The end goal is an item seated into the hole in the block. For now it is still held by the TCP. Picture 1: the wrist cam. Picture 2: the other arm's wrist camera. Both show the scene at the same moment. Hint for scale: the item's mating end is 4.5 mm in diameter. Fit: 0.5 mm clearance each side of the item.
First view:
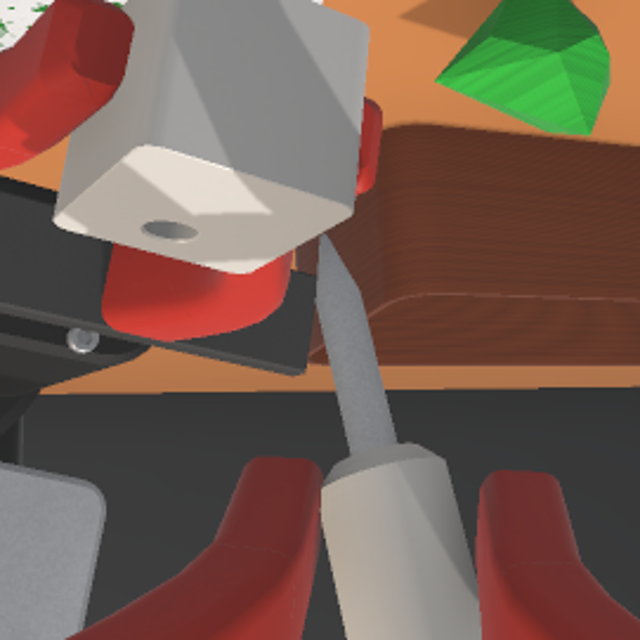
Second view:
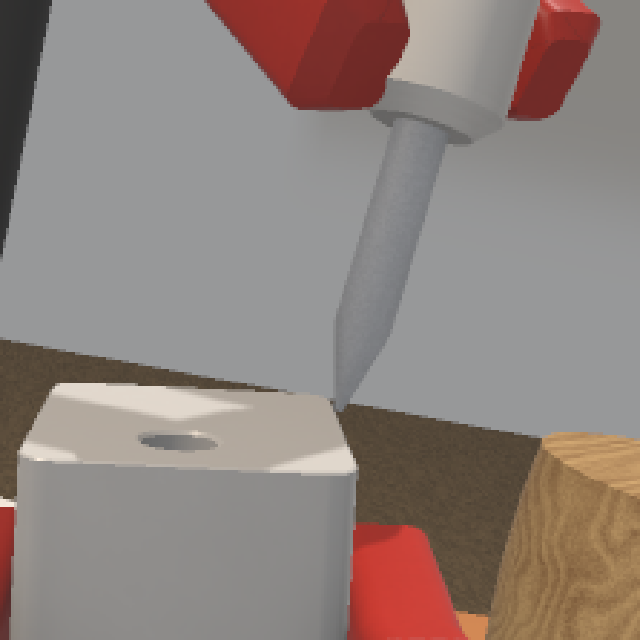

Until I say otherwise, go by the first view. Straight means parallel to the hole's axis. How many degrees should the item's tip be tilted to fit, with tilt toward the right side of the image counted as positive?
17°

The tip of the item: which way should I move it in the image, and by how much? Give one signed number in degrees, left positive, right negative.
-17°

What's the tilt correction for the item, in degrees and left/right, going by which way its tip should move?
17° right

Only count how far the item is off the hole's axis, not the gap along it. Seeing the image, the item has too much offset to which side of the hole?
The right

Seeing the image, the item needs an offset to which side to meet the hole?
The left

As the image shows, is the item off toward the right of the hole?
Yes

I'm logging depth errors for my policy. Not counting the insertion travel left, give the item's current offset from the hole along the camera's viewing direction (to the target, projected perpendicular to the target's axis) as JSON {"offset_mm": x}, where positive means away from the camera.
{"offset_mm": -4.8}

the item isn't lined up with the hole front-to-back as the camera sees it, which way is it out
forward, toward the camera
